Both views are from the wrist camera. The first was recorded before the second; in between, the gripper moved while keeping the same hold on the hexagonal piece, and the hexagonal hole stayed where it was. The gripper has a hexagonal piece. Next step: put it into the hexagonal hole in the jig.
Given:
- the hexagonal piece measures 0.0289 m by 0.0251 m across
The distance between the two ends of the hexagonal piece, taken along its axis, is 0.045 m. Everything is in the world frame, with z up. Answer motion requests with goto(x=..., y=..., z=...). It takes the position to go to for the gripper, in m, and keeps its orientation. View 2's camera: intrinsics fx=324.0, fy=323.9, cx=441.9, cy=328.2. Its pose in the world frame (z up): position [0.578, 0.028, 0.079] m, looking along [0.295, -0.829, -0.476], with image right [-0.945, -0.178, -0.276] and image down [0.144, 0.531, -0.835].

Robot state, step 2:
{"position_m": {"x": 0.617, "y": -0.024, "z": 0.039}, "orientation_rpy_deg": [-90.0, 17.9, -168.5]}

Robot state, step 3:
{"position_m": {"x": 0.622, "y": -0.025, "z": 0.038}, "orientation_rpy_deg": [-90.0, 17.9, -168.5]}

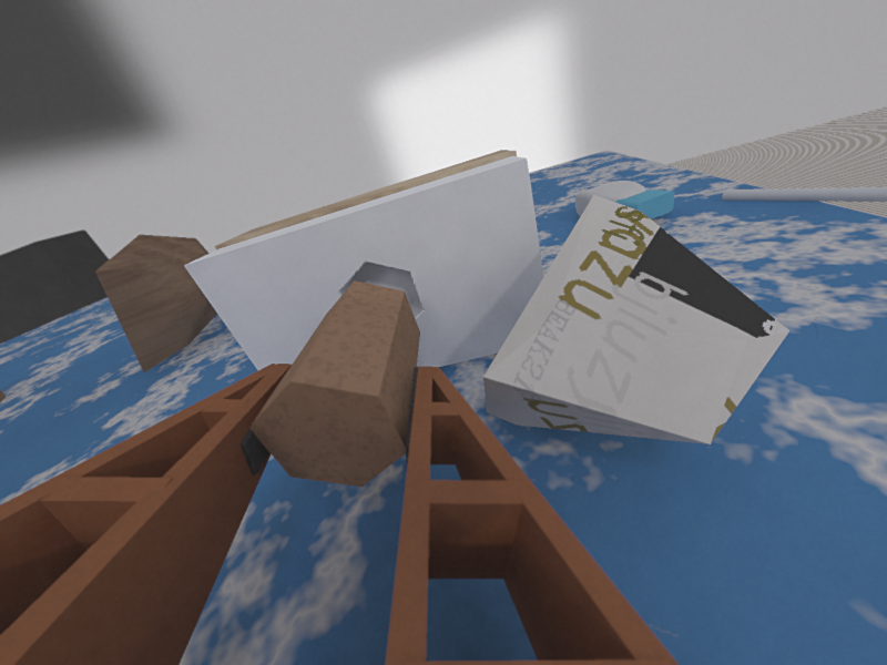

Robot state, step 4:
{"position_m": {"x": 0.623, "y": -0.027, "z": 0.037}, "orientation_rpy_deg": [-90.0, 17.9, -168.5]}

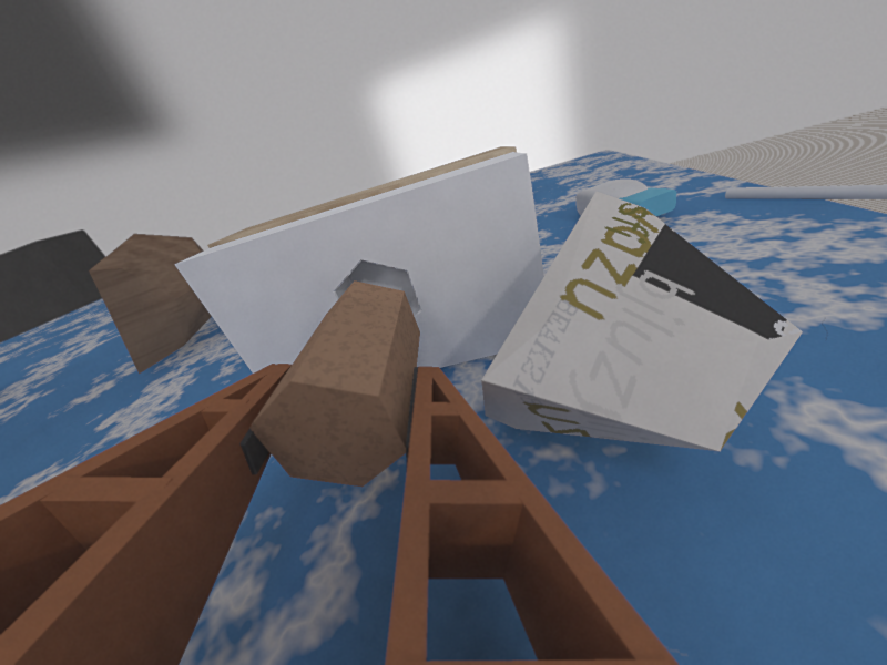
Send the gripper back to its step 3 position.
goto(x=0.622, y=-0.025, z=0.038)
